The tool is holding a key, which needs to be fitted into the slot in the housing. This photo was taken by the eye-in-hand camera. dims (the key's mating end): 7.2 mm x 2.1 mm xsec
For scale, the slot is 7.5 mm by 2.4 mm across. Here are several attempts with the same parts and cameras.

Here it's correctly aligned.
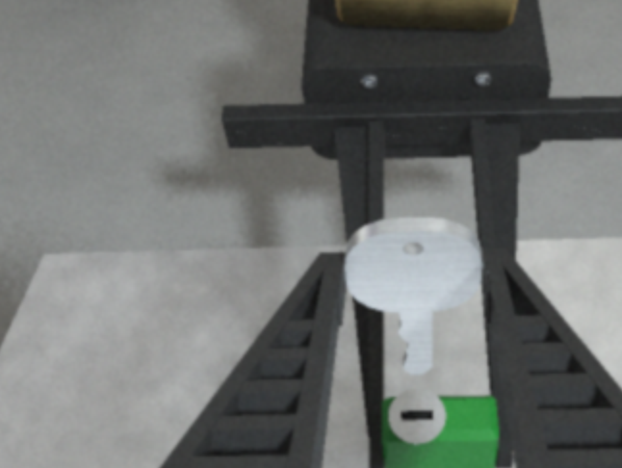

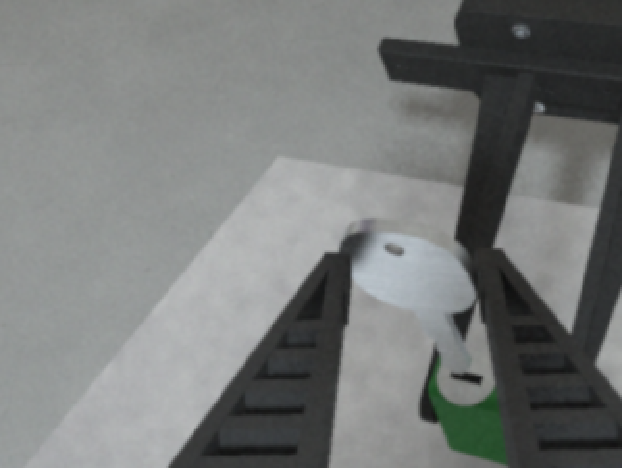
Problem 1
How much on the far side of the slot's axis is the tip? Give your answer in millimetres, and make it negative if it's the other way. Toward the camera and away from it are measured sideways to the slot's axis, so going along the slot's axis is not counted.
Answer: -1.7
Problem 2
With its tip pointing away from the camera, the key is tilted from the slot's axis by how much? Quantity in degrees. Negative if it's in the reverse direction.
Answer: -3
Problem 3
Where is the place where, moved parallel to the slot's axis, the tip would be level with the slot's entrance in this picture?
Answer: (463, 385)
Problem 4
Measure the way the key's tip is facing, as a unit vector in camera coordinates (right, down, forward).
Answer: [0.29, 0.74, 0.61]
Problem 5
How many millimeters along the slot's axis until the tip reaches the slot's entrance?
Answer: 7.2 mm

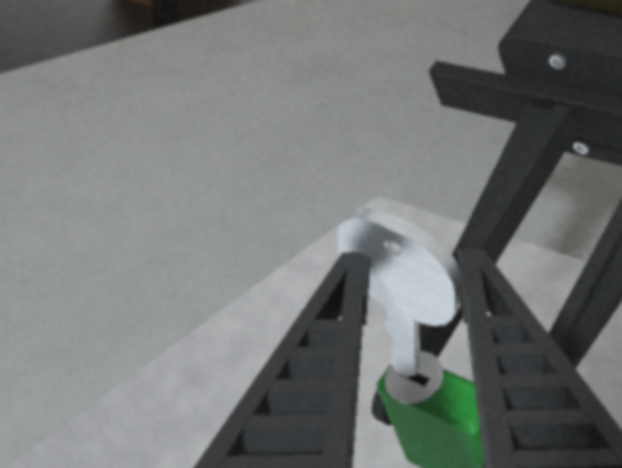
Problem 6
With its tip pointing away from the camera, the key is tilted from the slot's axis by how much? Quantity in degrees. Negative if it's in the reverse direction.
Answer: 12
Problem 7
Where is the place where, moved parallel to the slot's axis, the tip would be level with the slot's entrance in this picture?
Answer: (406, 379)
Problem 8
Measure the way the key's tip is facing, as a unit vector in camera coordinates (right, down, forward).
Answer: [0.03, 0.76, 0.65]
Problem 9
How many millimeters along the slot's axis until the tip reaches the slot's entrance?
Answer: 3.0 mm

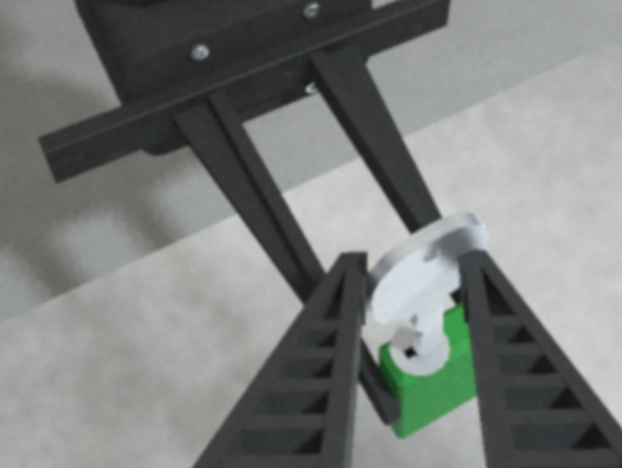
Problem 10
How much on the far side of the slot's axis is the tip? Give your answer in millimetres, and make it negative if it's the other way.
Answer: -0.5
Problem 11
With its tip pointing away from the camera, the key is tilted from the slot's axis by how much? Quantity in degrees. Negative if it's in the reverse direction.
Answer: 5
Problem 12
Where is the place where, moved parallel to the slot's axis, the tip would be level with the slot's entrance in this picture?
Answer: (425, 350)
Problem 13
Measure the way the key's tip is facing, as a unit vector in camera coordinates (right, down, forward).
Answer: [0.02, 0.67, 0.75]
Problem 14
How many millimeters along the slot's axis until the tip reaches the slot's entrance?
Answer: 0.3 mm

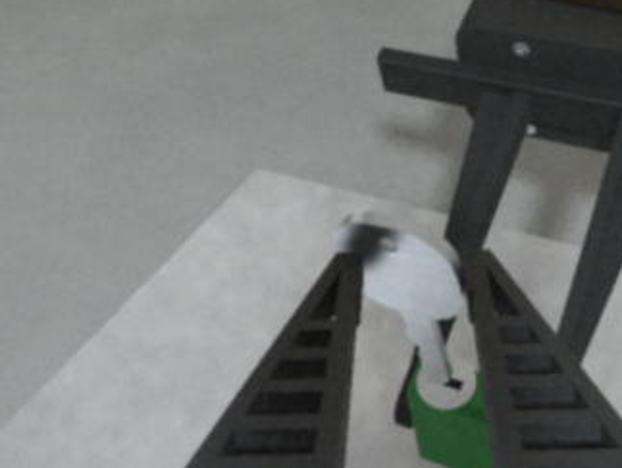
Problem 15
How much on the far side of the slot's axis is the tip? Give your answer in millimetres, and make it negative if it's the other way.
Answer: -3.1
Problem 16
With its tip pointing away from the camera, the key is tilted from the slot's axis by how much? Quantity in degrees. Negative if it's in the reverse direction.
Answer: -3
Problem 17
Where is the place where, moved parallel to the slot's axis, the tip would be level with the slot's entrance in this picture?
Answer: (440, 395)
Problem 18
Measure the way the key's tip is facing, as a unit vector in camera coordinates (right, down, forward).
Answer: [0.22, 0.79, 0.57]
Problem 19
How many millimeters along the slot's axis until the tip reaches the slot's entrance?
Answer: 6.1 mm
